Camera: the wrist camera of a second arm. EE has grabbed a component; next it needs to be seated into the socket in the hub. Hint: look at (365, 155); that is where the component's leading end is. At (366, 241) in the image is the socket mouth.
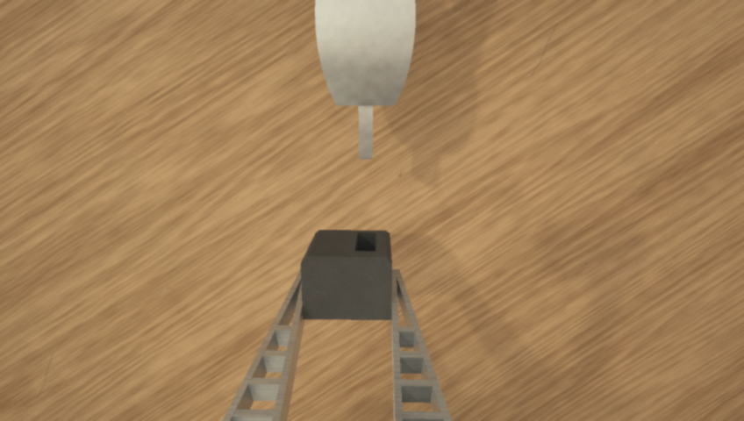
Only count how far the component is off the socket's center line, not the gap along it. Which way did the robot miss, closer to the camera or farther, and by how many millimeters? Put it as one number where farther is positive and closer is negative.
+3.1 mm

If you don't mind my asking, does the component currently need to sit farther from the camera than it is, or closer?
closer

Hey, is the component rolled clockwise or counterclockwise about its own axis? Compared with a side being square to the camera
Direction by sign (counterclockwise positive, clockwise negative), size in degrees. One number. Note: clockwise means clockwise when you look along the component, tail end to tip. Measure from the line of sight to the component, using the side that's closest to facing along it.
0
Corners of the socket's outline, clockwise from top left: (357, 232), (376, 232), (375, 251), (354, 251)
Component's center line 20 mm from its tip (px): (365, 92)
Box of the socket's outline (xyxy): [354, 232, 376, 251]
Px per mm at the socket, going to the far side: 0.9
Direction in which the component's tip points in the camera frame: [0.00, 0.97, 0.25]
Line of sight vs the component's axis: 83°
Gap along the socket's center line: 28.6 mm
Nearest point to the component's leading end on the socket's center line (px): (365, 157)
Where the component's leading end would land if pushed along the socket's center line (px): (366, 238)
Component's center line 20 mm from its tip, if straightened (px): (365, 92)
